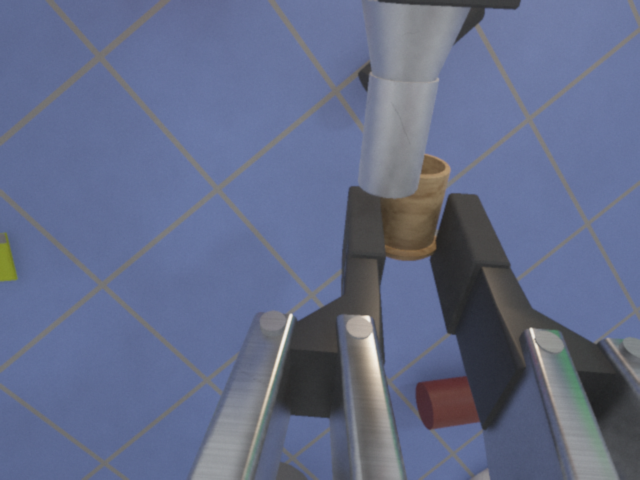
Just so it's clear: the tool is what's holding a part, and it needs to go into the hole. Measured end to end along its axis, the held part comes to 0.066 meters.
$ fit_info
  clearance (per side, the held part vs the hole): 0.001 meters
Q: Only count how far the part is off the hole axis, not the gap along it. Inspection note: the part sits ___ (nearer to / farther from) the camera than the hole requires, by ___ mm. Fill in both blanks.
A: Nearer to, 18.4 mm

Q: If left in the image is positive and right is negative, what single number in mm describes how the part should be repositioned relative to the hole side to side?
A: -6.1 mm
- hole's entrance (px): (415, 163)
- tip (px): (387, 185)
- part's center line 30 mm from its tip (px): (408, 48)
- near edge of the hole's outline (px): (414, 173)
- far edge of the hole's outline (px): (416, 153)
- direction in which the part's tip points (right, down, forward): [-0.05, 0.84, 0.53]
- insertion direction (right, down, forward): [-0.05, 0.84, 0.53]
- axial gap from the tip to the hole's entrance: 0.1 mm
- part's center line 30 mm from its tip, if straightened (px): (408, 48)
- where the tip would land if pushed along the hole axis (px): (387, 186)
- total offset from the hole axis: 19.4 mm
